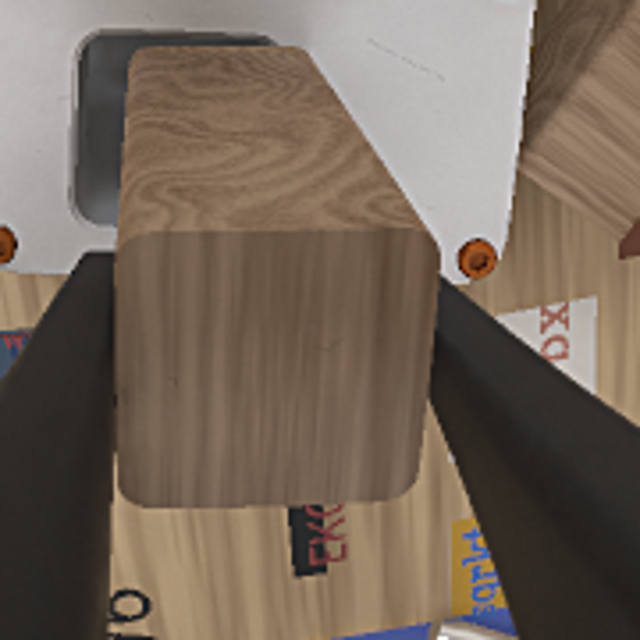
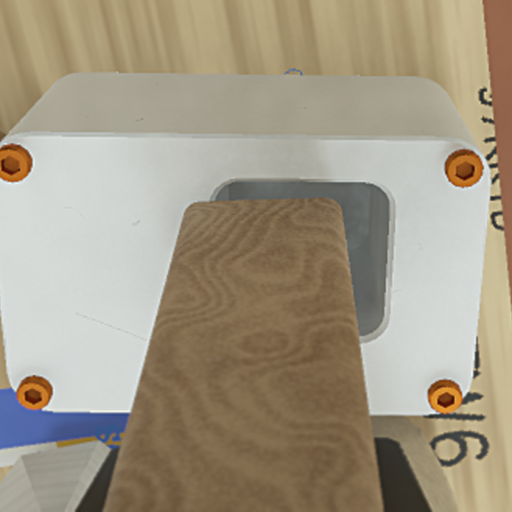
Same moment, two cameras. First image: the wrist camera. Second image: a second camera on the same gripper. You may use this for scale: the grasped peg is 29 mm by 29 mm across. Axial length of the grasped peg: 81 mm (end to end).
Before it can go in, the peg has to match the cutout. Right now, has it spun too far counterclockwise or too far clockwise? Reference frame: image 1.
counterclockwise
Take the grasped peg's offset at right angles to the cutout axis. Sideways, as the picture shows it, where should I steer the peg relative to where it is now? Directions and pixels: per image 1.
Further left
